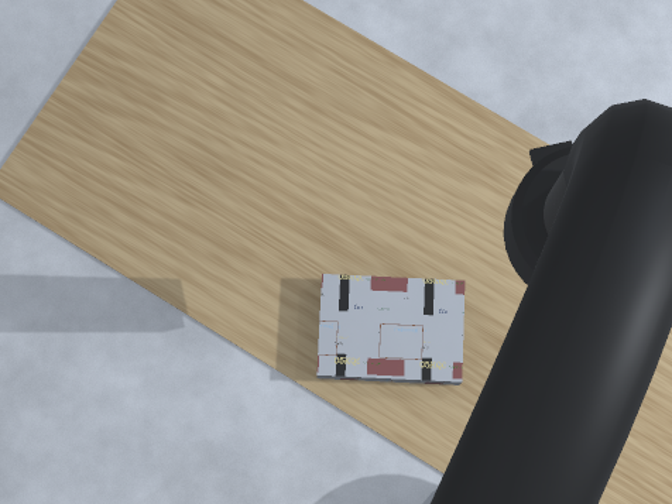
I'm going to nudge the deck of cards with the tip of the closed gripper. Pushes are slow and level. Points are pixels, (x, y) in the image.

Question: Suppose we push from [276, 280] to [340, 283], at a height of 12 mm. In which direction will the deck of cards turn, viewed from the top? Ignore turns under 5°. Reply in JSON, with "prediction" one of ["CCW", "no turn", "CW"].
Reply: {"prediction": "CW"}
